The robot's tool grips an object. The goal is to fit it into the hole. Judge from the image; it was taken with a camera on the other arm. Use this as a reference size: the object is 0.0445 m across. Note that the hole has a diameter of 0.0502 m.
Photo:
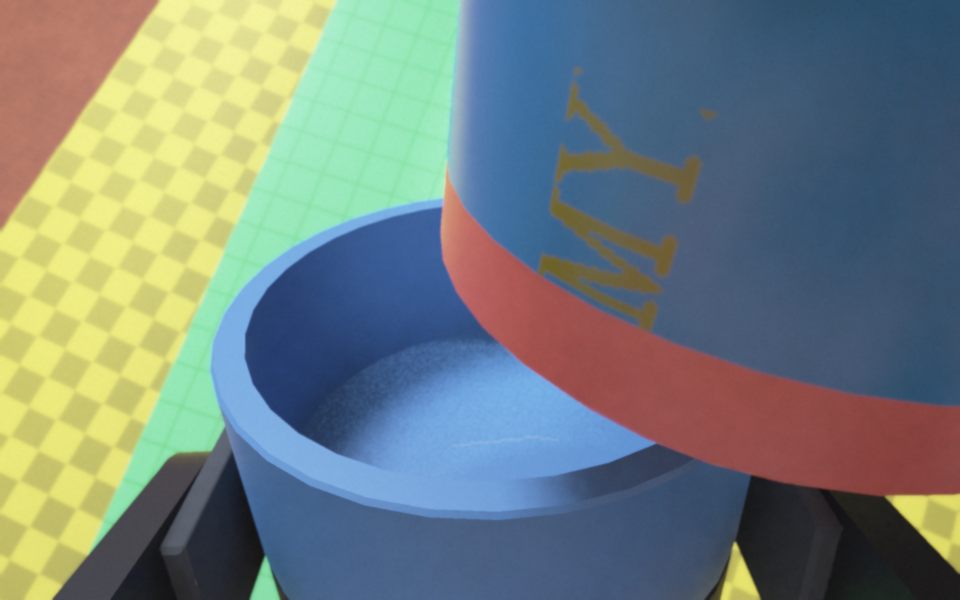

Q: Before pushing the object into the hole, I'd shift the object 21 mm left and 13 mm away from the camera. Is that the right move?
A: No. Tilt the object's rear end 8° left, pivoting on its leading end. Then make that move, and slide it straight in.
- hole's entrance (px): (490, 301)
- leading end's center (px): (729, 280)
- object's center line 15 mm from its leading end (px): (800, 85)
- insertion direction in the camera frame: [0.04, 0.84, 0.53]
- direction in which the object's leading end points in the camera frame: [-0.10, 0.82, 0.56]
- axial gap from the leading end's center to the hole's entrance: 11 mm
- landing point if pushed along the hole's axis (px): (708, 394)
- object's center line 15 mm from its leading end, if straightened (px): (764, 82)
